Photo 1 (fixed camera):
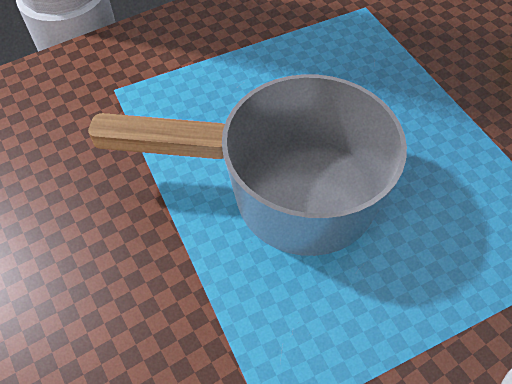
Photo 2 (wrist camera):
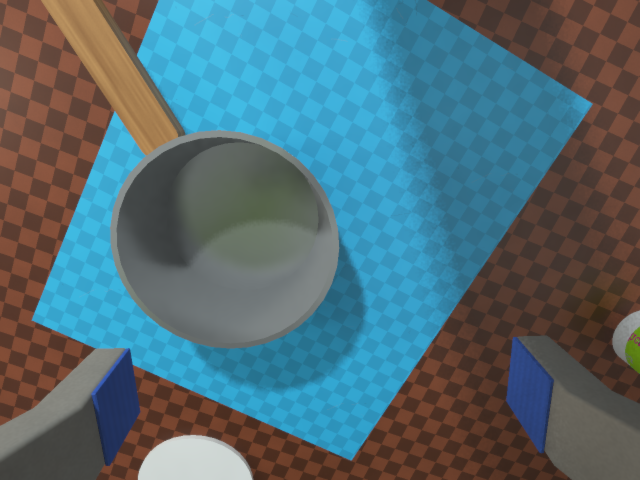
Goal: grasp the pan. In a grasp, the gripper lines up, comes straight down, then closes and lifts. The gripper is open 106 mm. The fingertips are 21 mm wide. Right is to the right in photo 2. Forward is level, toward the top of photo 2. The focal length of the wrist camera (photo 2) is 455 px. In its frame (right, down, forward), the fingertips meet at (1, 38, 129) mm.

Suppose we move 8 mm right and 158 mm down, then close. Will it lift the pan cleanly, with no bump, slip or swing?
Yes

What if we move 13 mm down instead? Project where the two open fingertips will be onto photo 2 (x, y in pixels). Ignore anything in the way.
(151, 355) and (491, 345)
